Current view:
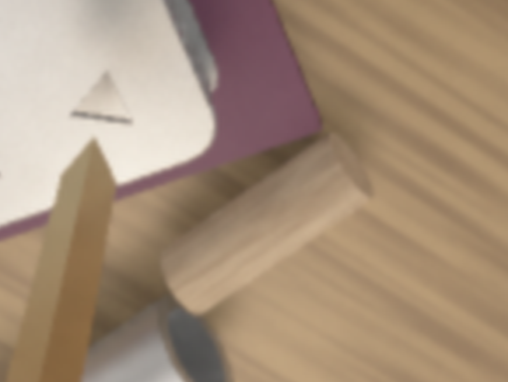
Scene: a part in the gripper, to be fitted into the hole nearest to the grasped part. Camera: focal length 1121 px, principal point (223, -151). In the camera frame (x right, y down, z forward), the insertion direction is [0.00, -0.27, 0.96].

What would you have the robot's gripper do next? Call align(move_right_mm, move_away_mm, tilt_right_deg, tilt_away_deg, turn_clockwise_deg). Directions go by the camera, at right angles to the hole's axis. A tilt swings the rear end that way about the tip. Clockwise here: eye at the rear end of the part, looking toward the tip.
align(-0.1, -0.1, 0, 0, 0)
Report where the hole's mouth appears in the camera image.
(103, 103)
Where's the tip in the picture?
(90, 163)
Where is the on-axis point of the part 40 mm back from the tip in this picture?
(51, 343)
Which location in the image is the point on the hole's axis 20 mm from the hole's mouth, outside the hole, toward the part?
(89, 167)
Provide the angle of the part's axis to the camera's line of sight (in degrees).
32°
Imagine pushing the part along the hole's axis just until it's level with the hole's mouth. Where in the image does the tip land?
(103, 104)
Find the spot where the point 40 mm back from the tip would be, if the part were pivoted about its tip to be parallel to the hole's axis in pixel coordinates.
(52, 342)
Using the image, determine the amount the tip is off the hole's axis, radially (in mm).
0.2 mm
